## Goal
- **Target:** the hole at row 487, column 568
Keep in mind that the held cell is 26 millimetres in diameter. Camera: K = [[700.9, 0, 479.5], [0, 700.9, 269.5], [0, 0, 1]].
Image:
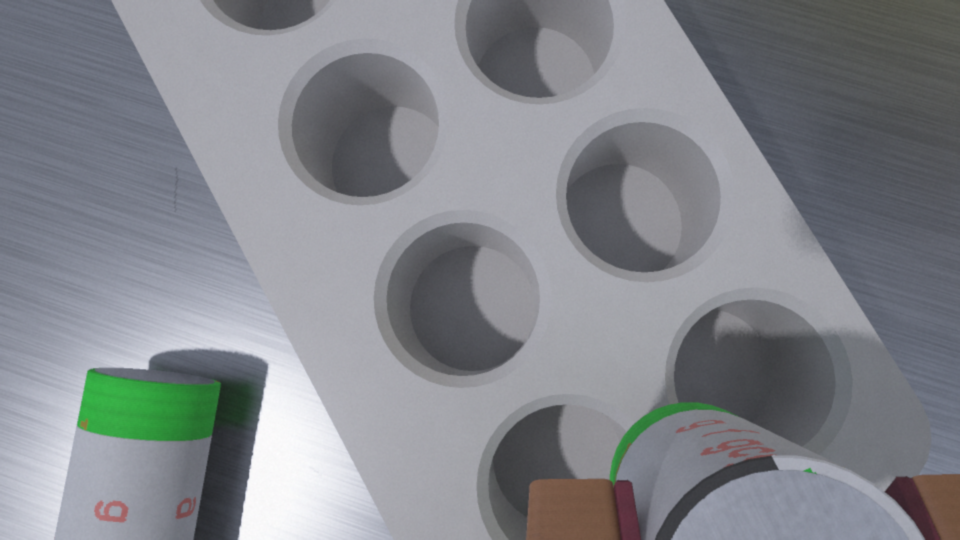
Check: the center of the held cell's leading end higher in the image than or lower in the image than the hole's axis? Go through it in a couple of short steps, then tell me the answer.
Tip at [691, 484], hole at [568, 487]
Gap along the axis ≈ 10.0 mm
Pushed straight in, it lands at [677, 473]
Its miss has a component of 15.4 px up in the image
Scale that way ≈ 5.89 px/mm
Offset = 15.4 / 5.89 = 2.6 mm
Answer: Higher
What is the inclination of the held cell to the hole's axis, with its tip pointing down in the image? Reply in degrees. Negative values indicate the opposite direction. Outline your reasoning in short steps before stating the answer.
Tip at [691, 484]
20 mm back along its center line: [719, 516]
If it were straight, that would be at [730, 513]
The difference has a component of 3.7 px down in the image
At about 7.85 px/mm, that's 3.7 / 7.85 = 0.5 mm
Its rear end leans asin(0.5 / 20) = 1° that way, so its tip points up in the image
Answer: -1
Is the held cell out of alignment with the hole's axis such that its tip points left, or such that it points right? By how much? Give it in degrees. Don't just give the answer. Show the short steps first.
Tip at [691, 484]
20 mm back along its center line: [719, 516]
If it were straight, that would be at [730, 513]
The difference has a component of 11.1 px left
At about 7.71 px/mm, that's 11.1 / 7.71 = 1.4 mm
Its rear end leans asin(1.4 / 20) = 4° that way, so its tip points right
Answer: Right, 4 degrees
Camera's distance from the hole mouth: 12.9 cm
